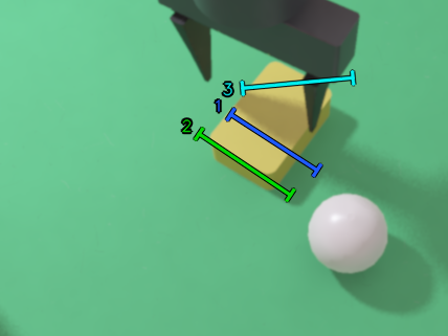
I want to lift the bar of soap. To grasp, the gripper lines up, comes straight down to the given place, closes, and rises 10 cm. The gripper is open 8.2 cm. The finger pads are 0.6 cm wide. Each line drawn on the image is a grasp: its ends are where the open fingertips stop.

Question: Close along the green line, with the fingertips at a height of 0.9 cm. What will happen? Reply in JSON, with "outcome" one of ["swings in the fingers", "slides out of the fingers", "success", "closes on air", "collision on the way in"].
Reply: {"outcome": "success"}
